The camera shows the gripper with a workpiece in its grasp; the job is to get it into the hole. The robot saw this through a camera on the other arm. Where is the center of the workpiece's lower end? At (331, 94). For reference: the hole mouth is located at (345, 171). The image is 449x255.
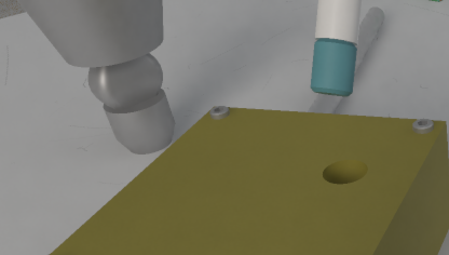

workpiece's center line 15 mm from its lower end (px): (337, 34)
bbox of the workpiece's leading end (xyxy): [313, 91, 348, 96]
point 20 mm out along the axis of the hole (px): (333, 104)
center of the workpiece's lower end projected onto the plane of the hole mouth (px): (343, 163)
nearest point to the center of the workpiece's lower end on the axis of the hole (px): (332, 101)
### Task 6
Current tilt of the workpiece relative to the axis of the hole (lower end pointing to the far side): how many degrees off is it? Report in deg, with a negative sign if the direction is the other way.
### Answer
-28
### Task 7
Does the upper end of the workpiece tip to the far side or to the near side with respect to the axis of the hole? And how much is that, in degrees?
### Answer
28 degrees to the far side
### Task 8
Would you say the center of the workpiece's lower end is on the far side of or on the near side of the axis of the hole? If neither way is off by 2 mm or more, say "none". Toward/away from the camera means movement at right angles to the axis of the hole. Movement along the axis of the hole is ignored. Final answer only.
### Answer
far side
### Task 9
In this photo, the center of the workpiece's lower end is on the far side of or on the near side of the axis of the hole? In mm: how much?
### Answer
4.3 mm to the far side
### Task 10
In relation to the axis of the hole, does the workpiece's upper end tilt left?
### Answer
no
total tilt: 32 degrees
